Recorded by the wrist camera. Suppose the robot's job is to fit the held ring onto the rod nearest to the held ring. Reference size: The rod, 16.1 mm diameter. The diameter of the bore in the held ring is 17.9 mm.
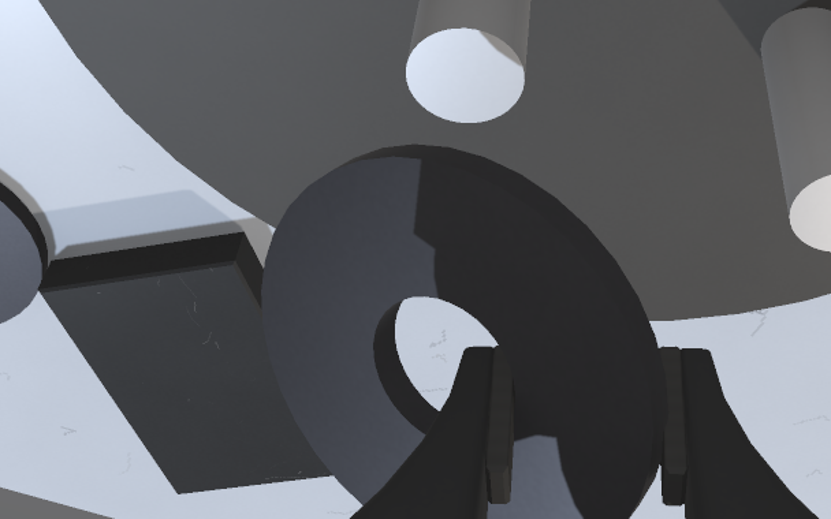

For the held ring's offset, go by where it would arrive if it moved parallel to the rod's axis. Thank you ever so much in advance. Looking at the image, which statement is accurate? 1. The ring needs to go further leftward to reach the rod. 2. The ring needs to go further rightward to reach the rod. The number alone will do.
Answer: 1
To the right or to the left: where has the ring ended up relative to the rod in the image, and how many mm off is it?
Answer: To the right, 4 mm
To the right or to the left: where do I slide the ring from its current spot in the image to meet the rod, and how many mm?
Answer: To the left, 4 mm
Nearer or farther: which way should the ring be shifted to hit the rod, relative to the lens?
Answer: Nearer
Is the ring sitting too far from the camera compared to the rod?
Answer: Yes
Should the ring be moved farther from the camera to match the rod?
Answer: No
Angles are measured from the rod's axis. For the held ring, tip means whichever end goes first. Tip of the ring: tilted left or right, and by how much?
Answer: Right by 29°
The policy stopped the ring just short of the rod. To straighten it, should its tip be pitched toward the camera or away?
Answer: Its tip should be pitched toward the camera.
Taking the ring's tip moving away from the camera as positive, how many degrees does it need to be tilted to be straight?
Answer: -13°
